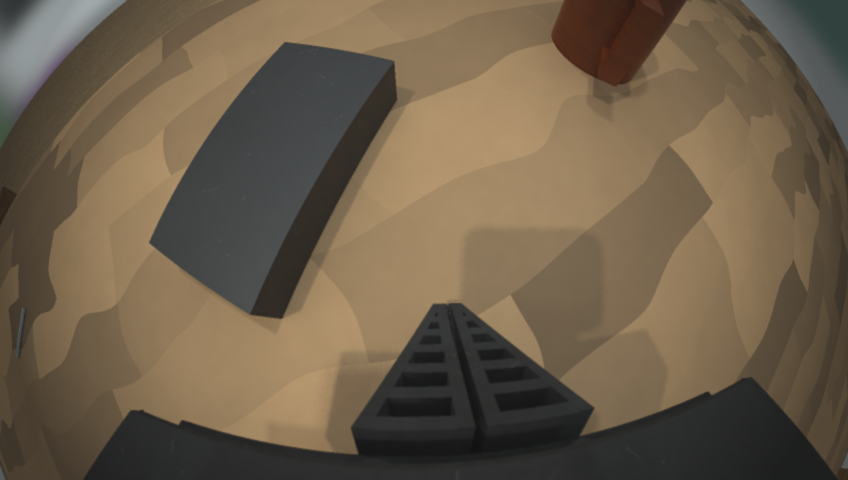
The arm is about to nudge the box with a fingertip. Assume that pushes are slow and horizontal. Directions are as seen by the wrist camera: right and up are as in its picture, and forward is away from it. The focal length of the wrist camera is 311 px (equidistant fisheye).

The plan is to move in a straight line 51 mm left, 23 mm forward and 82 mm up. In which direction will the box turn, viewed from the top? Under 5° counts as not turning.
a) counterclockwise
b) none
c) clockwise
a

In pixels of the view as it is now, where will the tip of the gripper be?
(326, 120)

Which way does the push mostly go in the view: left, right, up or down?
up

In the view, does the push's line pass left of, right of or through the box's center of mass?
Right of it

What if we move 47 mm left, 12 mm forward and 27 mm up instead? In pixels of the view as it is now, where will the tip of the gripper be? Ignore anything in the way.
(323, 243)
